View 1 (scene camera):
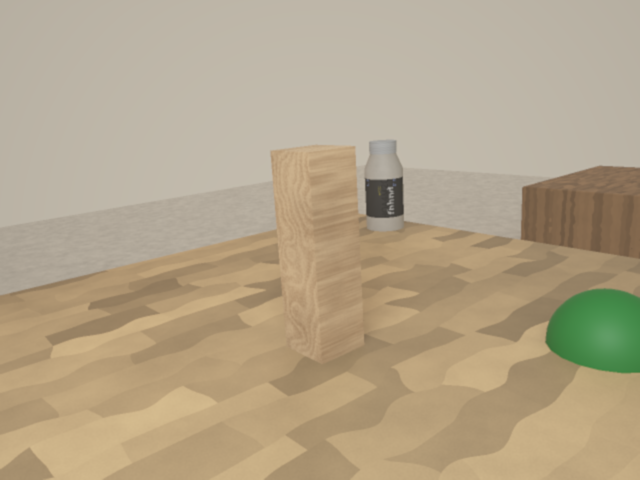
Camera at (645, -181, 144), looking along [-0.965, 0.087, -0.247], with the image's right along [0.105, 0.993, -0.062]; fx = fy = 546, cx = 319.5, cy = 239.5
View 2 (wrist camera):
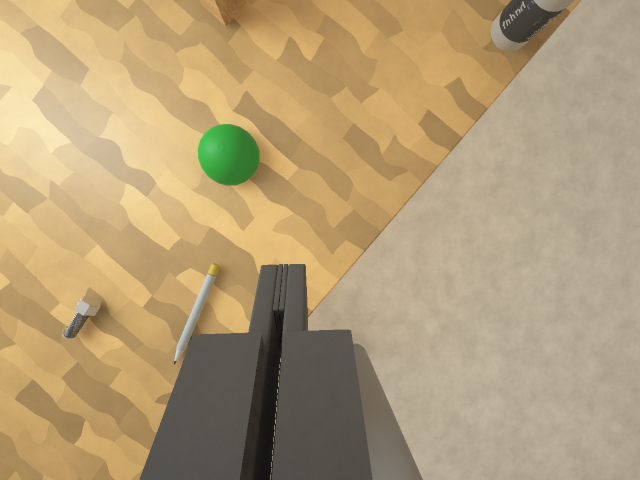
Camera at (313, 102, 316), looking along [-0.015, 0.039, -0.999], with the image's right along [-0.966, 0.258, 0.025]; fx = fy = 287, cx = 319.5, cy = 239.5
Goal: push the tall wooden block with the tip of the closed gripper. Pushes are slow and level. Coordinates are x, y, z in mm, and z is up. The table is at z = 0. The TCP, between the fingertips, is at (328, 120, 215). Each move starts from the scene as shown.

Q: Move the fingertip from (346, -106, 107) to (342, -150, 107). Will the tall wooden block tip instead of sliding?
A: Yes.

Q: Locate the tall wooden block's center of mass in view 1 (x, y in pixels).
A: (319, 251)

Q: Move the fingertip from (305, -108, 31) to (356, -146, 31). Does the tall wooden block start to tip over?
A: No.

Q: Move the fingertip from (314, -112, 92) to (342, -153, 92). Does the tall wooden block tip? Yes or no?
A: Yes

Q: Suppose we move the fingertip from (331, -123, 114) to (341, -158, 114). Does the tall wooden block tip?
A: Yes.
